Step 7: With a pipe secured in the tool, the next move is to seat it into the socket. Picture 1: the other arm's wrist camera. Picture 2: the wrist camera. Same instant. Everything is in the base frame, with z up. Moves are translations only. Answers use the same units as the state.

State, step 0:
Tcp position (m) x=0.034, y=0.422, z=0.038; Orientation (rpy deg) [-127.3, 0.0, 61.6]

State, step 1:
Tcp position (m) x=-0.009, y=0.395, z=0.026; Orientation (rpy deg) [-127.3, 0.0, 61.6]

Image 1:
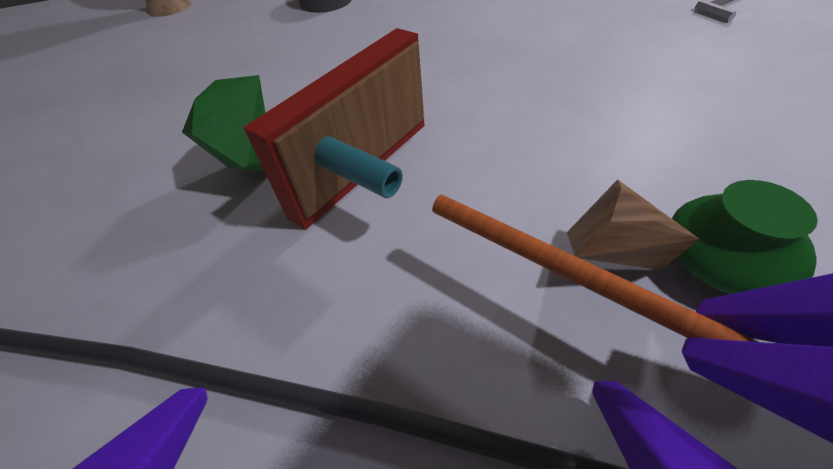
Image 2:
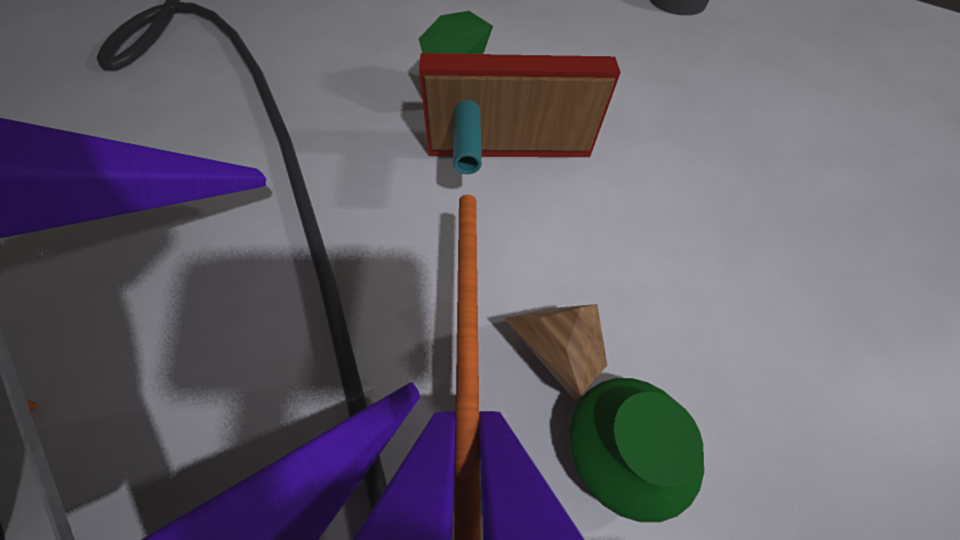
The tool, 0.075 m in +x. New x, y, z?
x=0.066, y=0.395, z=0.026
